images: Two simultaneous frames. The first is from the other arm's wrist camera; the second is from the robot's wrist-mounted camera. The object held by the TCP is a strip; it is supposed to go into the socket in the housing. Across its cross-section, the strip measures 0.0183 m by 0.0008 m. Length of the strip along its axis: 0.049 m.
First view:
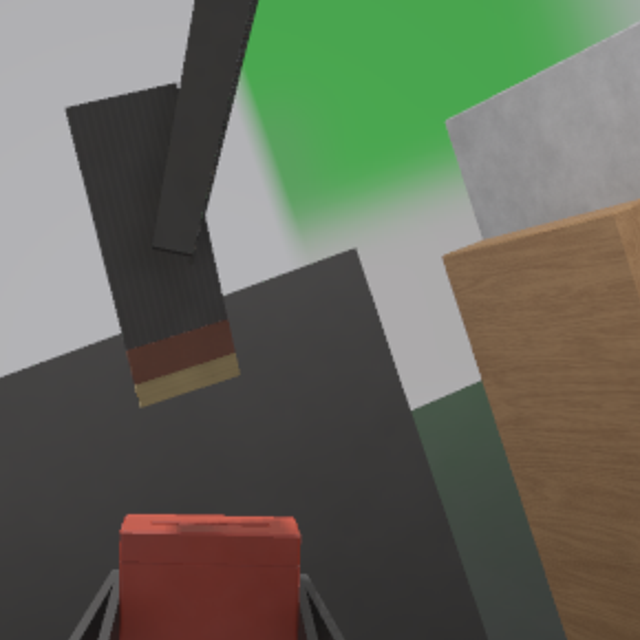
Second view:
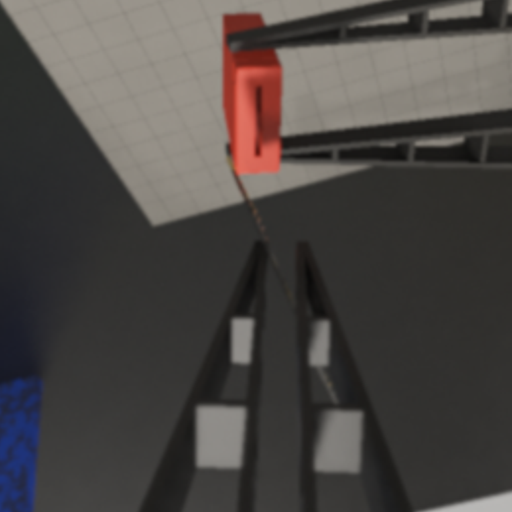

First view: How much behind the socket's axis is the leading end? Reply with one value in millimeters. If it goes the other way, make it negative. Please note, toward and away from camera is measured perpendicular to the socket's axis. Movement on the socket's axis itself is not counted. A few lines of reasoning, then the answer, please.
The first view: leading end at (190, 390), socket at (210, 523)
The second view: leading end at (240, 183), socket at (258, 122)
Let g be the gap along the axis, d the offset away from the first view's camera, and s the offset to the right in the first view
s ≈ -3.5 mm
In the first view it looks 22.0 mm out along the axis: 0.97 g + 0.26 d = 22.0
In the second view it looks -7.4 mm across the axis (right is positive): -0.97 d + 0.24 s = -7.4
Solving: g = 20.9 mm, d = 6.8 mm
Answer: 6.8
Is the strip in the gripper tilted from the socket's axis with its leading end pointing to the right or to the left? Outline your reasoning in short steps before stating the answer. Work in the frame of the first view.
Leading end at (190, 390)
30 mm back along its center line: (149, 215)
If it were straight, that would be at (193, 210)
The difference has a component of 42.0 px to the left
At about 6.17 px/mm, that's 42.0 / 6.17 = 6.8 mm
Its rear end leans asin(6.8 / 30) = 13° that way, so its leading end points to the right
Answer: Right
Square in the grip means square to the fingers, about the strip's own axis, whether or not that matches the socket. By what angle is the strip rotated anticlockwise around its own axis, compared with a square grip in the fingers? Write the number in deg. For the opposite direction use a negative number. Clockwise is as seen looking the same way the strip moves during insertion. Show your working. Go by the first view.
Across its leading end, its midline runs from (140, 407) to (239, 374)
Square in the fingers, that would run from (137, 402) to (243, 378)
So it's rolled about 17° anticlockwise
Answer: 17
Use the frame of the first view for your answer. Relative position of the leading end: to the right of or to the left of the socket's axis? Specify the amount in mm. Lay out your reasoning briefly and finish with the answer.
Leading end at (190, 390), socket at (210, 523)
Gap along the axis ≈ 21.0 mm
Pushed straight in, it lands at (189, 512)
Its miss has a component of 21.2 px to the left
Scale that way ≈ 5.99 px/mm
Offset = 21.2 / 5.99 = 3.5 mm
Answer: Left, 3.5 mm
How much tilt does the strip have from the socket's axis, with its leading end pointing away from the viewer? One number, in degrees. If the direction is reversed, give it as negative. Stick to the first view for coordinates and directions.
12
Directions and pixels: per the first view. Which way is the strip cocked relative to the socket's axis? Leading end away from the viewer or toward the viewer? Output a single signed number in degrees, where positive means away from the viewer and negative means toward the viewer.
12
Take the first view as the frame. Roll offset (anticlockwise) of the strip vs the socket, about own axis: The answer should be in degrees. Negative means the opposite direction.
21
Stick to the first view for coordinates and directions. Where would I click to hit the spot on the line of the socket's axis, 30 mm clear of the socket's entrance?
(213, 339)
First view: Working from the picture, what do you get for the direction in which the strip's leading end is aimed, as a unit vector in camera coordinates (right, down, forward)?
[0.22, 0.93, 0.28]
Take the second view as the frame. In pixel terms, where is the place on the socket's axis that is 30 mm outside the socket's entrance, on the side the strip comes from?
(277, 189)
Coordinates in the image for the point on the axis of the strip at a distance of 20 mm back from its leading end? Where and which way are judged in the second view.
(270, 253)
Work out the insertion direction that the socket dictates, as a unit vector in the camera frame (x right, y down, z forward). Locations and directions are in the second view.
[-0.12, -0.39, 0.91]
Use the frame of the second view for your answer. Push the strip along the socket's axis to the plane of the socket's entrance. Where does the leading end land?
(230, 136)
